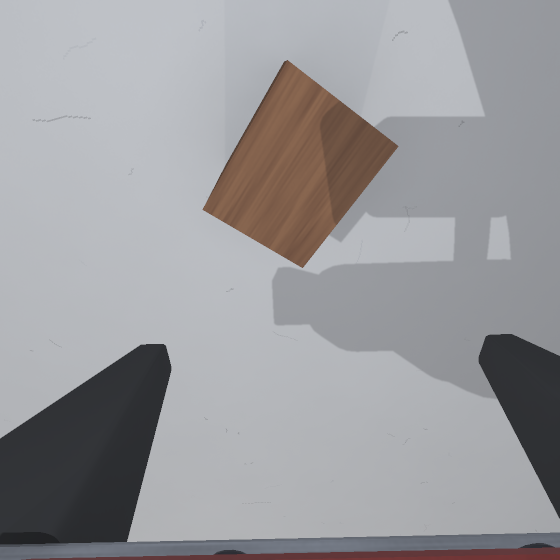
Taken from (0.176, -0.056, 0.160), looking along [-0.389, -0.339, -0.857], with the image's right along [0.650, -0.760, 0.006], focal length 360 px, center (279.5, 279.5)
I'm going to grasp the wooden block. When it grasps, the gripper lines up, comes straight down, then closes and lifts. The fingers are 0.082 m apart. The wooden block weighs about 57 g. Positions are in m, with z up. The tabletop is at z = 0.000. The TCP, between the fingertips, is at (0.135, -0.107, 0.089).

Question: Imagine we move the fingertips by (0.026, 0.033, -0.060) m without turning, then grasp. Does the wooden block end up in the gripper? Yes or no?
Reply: Yes
